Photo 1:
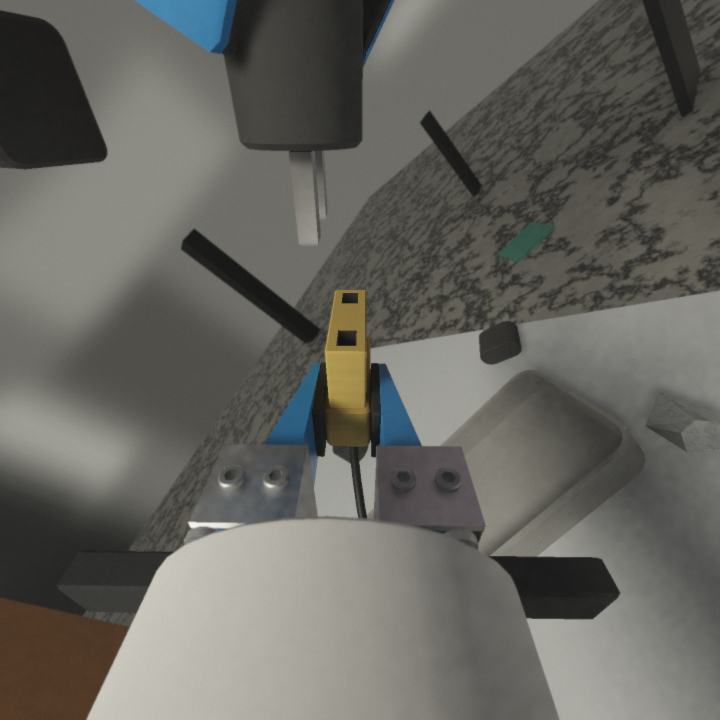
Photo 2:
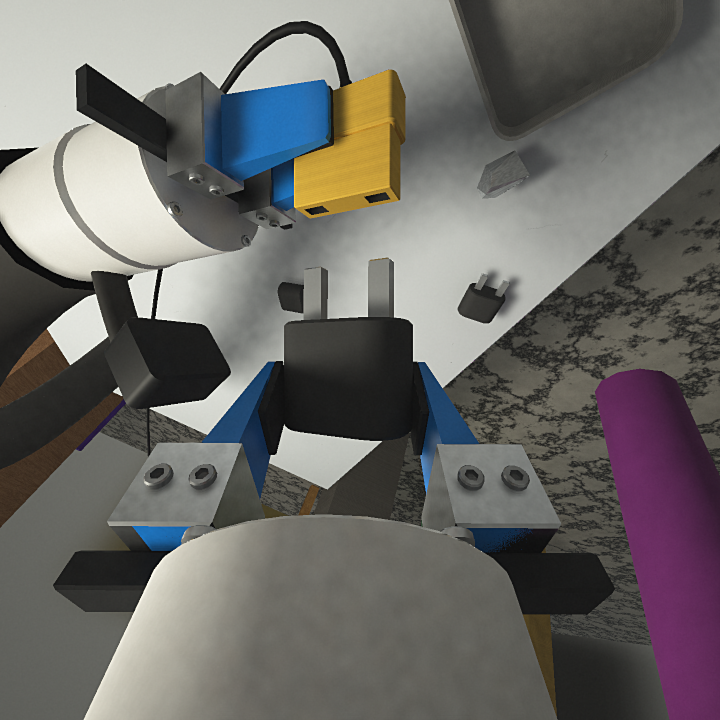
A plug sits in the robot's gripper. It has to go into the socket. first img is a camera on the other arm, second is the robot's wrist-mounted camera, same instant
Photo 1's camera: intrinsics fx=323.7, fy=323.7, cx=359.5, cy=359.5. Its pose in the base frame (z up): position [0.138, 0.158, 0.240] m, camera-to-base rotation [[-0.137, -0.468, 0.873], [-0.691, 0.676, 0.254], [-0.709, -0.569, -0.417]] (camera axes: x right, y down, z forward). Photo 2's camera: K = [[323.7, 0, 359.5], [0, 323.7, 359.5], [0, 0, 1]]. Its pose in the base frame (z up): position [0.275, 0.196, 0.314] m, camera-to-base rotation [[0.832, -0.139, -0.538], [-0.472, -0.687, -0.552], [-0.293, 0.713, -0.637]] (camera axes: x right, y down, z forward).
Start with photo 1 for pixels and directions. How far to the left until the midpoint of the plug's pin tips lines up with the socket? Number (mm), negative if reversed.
-7.3

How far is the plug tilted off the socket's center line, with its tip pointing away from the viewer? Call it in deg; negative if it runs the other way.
0

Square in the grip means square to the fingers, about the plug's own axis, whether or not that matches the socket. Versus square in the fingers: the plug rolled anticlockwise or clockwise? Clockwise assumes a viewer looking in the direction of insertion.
anticlockwise

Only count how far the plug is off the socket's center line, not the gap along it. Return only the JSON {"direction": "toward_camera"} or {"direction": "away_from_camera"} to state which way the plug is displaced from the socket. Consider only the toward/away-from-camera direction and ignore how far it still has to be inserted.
{"direction": "away_from_camera"}

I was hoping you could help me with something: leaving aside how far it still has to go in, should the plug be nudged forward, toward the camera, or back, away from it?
forward
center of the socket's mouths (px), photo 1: (348, 315)
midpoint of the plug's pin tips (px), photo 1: (315, 228)
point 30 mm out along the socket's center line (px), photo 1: (345, 195)
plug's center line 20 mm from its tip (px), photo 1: (307, 127)
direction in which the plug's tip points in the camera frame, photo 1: [0.00, 0.80, 0.60]
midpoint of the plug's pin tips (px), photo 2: (346, 264)
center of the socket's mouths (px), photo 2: (345, 204)
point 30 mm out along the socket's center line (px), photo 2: (345, 297)
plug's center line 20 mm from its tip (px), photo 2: (346, 331)
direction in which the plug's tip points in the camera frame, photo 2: [0.00, -1.00, -0.01]
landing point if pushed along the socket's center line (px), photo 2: (347, 190)
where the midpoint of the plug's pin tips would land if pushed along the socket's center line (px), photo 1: (321, 308)
